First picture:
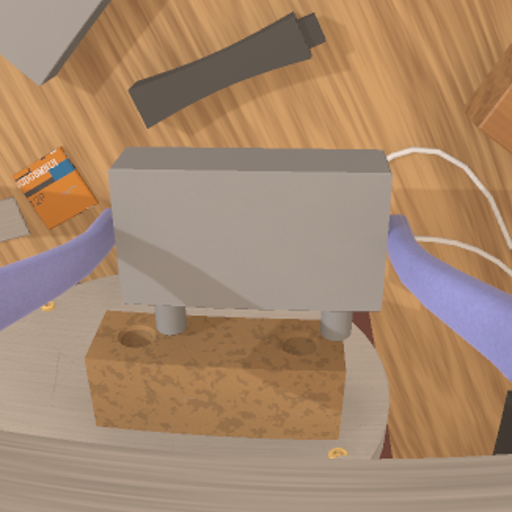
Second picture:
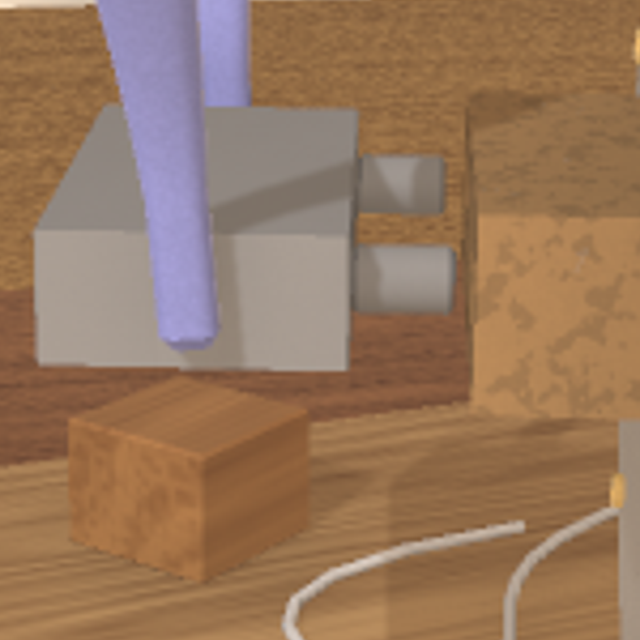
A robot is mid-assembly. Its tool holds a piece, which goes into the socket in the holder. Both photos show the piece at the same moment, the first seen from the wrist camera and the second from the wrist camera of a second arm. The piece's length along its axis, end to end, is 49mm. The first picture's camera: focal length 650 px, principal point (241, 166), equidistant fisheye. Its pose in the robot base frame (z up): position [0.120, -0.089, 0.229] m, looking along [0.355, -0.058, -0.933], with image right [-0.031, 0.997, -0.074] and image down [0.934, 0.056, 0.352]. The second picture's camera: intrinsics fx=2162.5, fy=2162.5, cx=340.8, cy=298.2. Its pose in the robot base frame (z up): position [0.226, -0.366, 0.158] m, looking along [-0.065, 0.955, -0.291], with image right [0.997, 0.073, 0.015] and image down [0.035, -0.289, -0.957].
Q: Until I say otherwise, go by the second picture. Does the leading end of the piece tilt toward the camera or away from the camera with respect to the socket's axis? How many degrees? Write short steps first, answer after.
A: If it were straight, the piece would be seen about 89° from end-on
It's seen about 88° from end-on
Its back end leans 89 - 88 = 1° toward the camera, so its leading end points away from the camera
So: away, 1 degree
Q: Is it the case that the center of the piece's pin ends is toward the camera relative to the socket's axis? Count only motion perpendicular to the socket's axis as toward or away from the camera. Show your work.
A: The second picture: leading end at (449, 229), socket at (468, 236)
The first picture: leading end at (253, 331), socket at (217, 340)
Let g be the gap along the axis, d the offset away from the second picture's camera, and s the offset downward in the second picture
s ≈ -0.8 mm
In the second picture it looks 2.5 mm out along the axis: 1.0 g + 0.03 d = 2.5
In the first picture it looks 9.6 mm across the axis (right is positive): 0.99 d - 0.14 s = 9.6
Solving: g = 2.2 mm, d = 9.6 mm
So: no
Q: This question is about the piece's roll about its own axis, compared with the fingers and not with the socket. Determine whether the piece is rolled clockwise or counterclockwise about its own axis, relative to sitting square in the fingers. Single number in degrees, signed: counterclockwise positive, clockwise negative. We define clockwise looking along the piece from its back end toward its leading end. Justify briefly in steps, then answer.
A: Across its leading end, its midline runs from (448, 258) to (450, 200)
Square in the fingers, that would run from (448, 258) to (450, 200)
So it's rolled about 0°
So: 0
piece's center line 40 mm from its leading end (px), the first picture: (251, 194)
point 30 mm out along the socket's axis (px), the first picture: (214, 242)
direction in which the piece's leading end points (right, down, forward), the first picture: [0.02, 0.94, 0.35]
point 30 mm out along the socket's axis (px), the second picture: (231, 230)
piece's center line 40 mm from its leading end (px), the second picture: (143, 222)
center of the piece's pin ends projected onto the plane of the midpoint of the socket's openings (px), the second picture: (466, 230)
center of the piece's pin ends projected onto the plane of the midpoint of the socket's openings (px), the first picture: (253, 338)
